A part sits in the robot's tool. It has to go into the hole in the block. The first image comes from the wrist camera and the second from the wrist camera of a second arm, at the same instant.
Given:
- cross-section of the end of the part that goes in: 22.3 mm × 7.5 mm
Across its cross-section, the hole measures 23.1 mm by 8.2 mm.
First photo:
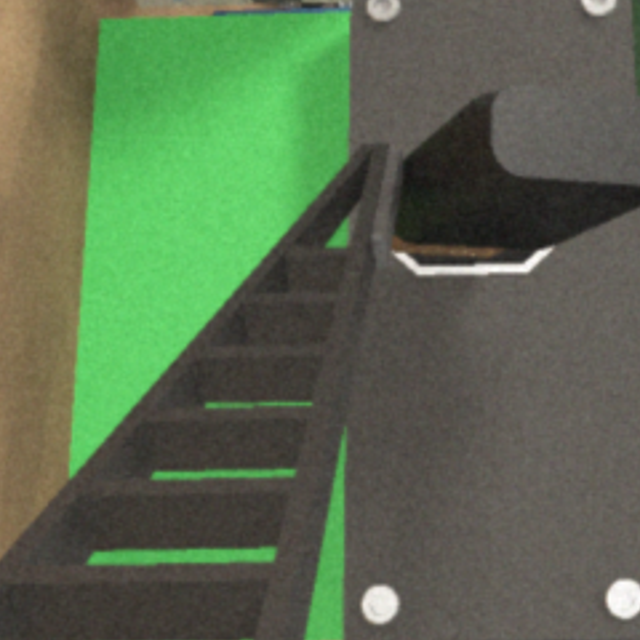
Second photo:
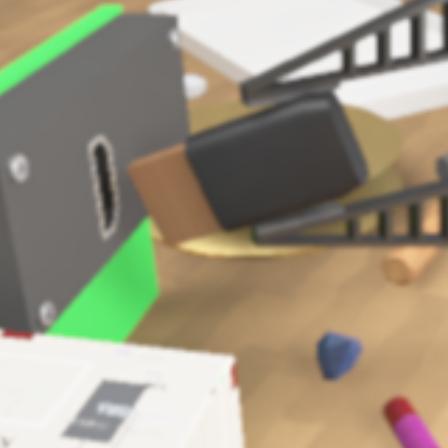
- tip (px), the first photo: (438, 229)
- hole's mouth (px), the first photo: (472, 239)
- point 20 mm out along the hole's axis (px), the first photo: (465, 211)
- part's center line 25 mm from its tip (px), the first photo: (497, 193)
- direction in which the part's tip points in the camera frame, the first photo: [-0.35, 0.24, 0.91]
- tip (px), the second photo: (152, 203)
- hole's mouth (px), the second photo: (105, 185)
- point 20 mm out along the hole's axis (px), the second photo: (181, 190)
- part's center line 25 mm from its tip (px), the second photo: (239, 174)
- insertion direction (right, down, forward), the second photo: [-0.96, -0.08, 0.26]
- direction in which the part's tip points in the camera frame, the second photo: [-0.88, 0.25, 0.40]
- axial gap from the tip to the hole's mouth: 0.0116 m
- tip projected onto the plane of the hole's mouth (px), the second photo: (108, 200)
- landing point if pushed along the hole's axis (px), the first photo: (444, 245)
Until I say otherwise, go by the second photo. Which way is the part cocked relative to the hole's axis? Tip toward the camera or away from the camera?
away
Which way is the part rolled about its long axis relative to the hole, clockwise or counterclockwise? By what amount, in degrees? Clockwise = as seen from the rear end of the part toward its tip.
clockwise, 0.2 deg
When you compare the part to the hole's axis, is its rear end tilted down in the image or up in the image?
up
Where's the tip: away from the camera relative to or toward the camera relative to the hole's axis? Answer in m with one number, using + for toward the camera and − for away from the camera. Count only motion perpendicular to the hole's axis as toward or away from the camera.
-0.0026
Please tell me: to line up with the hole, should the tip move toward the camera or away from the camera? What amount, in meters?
toward, 0.0026 m
